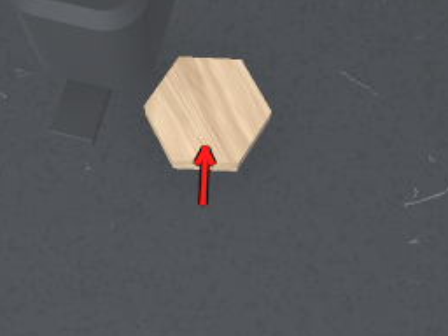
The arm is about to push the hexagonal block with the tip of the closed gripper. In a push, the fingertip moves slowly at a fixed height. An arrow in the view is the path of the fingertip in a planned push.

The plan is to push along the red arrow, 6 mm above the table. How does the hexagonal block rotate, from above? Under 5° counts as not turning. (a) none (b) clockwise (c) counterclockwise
a
